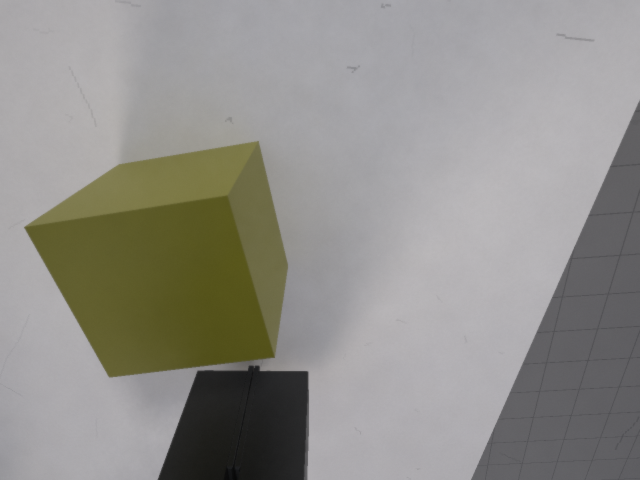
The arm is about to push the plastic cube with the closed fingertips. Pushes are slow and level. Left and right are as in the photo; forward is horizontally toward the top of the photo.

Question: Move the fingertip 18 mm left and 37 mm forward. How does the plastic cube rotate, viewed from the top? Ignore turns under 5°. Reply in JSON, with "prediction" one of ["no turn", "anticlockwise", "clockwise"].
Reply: {"prediction": "clockwise"}

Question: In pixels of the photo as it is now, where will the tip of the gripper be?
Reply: (153, 261)

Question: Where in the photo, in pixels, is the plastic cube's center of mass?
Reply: (189, 251)

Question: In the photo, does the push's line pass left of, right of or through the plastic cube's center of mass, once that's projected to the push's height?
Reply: Left of it
